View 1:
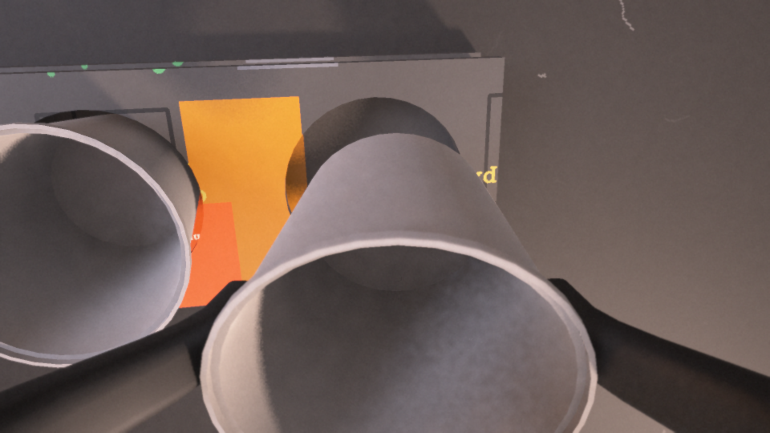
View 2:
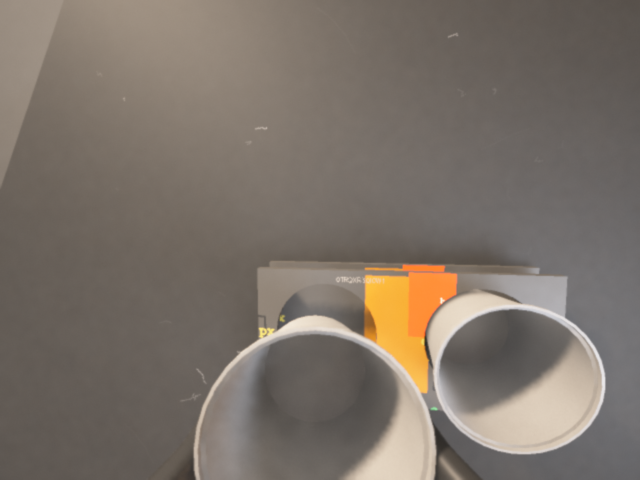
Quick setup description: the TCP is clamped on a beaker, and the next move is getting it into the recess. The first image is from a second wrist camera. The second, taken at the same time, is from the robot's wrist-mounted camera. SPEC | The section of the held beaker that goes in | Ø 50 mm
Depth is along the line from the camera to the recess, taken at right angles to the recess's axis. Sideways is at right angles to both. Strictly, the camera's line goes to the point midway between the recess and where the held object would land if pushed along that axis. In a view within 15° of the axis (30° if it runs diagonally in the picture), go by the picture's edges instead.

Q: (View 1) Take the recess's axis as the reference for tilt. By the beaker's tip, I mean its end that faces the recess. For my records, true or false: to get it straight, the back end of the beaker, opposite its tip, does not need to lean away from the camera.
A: True
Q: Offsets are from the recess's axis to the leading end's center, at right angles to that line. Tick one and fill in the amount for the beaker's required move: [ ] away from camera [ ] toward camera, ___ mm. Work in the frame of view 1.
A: Away from camera, 2.2 mm
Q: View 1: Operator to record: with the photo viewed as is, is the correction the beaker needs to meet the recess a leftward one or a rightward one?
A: Leftward
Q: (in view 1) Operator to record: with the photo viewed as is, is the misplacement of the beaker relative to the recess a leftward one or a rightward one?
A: Rightward
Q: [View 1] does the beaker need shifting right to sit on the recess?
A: no
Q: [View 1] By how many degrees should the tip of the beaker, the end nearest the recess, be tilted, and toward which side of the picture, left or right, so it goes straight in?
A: 12° to the left
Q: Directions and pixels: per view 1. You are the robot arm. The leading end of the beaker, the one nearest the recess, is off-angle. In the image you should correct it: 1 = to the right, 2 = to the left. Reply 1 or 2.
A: 2
